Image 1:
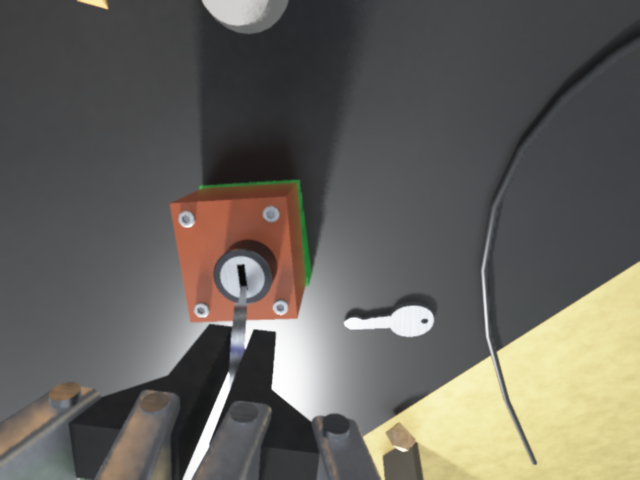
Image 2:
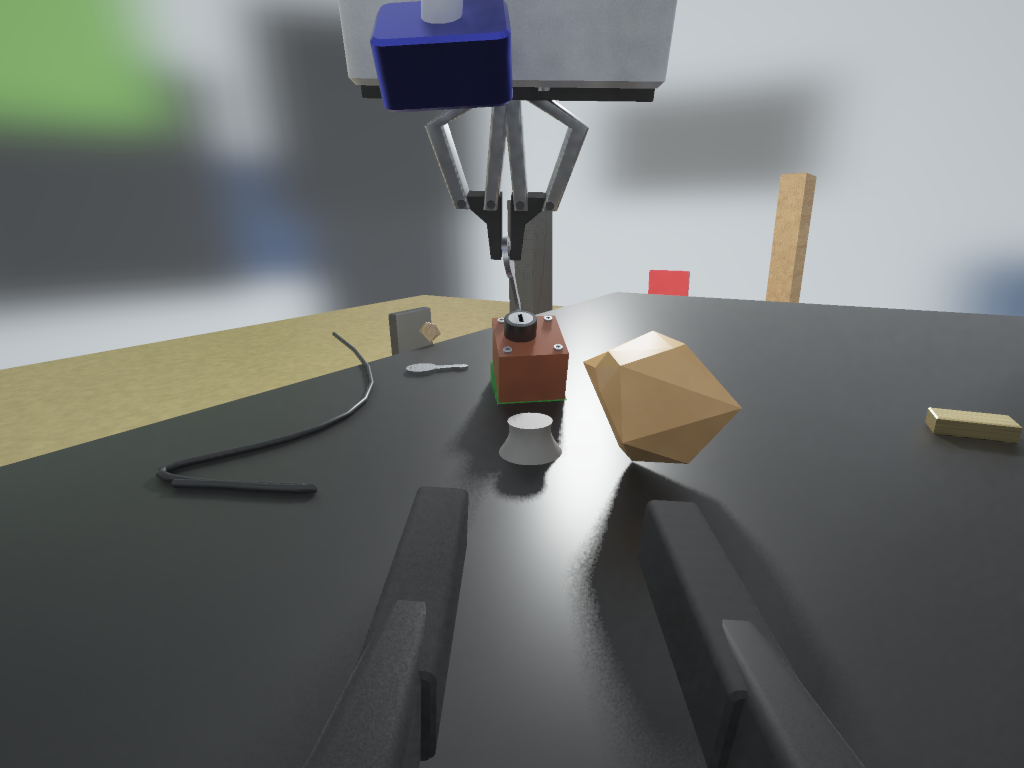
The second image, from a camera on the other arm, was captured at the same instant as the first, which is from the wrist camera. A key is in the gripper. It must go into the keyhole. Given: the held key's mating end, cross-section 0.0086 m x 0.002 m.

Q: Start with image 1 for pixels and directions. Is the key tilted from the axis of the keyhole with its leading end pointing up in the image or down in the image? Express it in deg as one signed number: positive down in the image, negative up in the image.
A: 1.2
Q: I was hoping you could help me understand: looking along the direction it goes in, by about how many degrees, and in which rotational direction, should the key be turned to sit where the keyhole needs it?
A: 9.6° counterclockwise
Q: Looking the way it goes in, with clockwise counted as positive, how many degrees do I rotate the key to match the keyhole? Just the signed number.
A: -9.6
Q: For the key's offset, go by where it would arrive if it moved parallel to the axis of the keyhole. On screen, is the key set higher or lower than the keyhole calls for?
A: lower
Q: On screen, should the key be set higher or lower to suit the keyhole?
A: higher
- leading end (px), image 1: [243, 295]
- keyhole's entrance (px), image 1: [242, 277]
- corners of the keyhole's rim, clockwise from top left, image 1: [236, 264], [244, 264], [248, 290], [240, 290]
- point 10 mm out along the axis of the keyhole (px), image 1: [234, 289]
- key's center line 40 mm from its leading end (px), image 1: [237, 363]
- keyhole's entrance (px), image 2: [520, 318]
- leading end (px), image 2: [519, 310]
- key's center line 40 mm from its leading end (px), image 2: [506, 247]
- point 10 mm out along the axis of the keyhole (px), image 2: [521, 302]
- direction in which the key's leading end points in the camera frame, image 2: [0.19, 0.77, 0.60]
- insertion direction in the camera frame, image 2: [-0.01, 0.81, 0.59]
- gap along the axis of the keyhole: 2.4 mm
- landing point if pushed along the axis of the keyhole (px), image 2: [519, 313]
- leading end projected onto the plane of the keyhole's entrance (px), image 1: [245, 292]
